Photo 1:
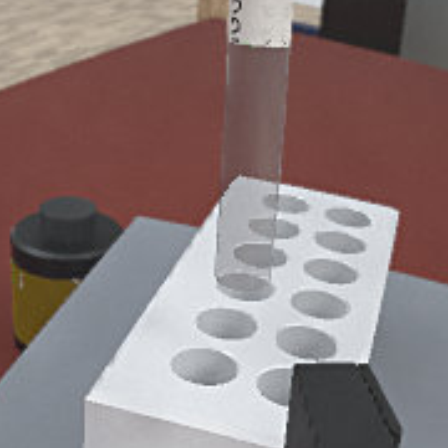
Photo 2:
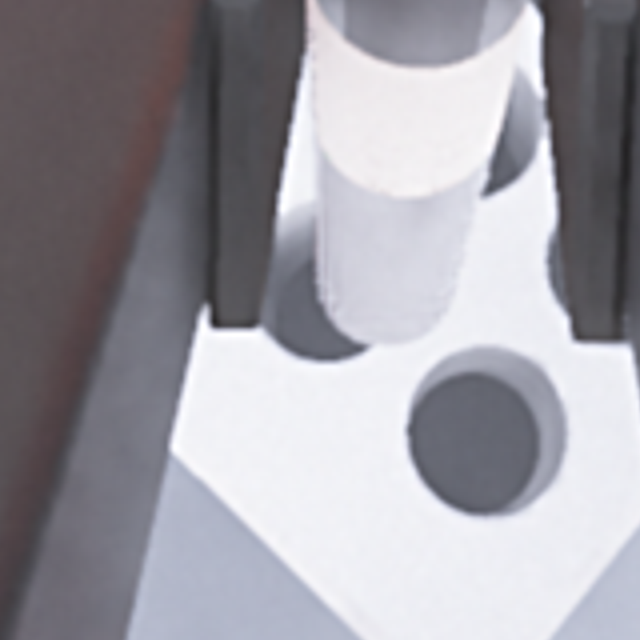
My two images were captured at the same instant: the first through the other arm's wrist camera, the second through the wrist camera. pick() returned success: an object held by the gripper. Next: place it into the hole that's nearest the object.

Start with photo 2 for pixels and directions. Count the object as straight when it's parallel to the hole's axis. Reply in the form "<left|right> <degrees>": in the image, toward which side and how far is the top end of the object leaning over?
right 2

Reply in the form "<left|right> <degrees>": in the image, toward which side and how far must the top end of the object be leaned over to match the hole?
left 2

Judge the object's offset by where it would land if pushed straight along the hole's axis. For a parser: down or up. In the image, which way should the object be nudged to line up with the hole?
up

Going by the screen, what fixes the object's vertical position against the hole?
Bring it higher

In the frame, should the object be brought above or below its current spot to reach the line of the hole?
Above

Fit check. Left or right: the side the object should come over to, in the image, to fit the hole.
Left

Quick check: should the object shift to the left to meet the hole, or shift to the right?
It should shift to the left.

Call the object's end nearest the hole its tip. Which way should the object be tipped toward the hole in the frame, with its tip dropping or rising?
rising

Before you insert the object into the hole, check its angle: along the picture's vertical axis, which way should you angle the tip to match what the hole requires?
Up

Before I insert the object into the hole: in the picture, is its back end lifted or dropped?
Lifted
